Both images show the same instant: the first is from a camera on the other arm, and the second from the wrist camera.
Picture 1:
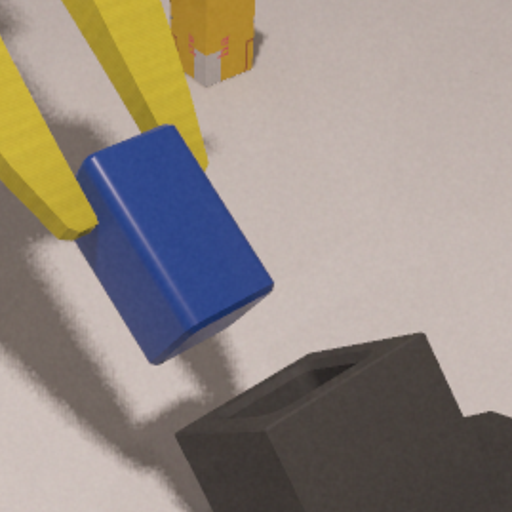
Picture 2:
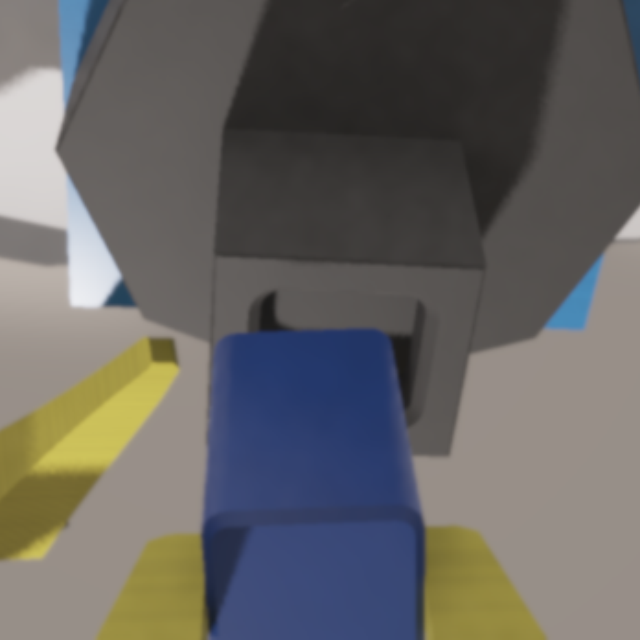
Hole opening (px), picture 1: (289,385)
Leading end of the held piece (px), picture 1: (213,329)
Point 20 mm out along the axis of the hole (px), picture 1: (237,278)
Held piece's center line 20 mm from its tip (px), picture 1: (152,231)
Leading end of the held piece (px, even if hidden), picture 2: (304,402)
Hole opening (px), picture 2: (338,362)
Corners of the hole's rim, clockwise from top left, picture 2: (261,295), (430,304), (410,425), (253,417)
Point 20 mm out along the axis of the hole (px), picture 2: (345,484)
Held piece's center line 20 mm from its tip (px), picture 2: (310,511)
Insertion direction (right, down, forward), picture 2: [0.02, -0.57, 0.82]
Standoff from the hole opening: 14 mm
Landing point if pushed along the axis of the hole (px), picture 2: (303,322)
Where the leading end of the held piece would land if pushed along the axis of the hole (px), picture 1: (248,401)

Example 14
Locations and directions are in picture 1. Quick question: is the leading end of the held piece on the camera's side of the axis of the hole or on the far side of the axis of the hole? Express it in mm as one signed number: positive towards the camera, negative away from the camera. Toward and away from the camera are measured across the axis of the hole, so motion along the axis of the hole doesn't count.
-3

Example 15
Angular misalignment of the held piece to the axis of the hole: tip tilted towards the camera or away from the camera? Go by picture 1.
Towards

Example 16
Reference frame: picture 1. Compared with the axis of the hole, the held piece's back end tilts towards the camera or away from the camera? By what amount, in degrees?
11° away

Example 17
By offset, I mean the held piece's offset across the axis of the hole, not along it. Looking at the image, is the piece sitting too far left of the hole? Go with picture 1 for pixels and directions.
Yes

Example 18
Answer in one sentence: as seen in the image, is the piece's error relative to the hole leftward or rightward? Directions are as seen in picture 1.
Its error is leftward.

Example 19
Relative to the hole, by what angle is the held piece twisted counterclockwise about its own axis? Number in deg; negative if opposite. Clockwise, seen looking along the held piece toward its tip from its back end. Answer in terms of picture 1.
6

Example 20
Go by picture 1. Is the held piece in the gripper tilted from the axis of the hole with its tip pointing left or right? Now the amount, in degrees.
6° right

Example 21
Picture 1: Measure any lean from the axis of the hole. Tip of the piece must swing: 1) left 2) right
1

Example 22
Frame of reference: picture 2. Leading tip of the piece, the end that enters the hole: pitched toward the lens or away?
Away

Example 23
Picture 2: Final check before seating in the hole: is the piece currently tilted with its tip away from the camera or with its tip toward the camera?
It is tilted with its tip 12° away from the camera.
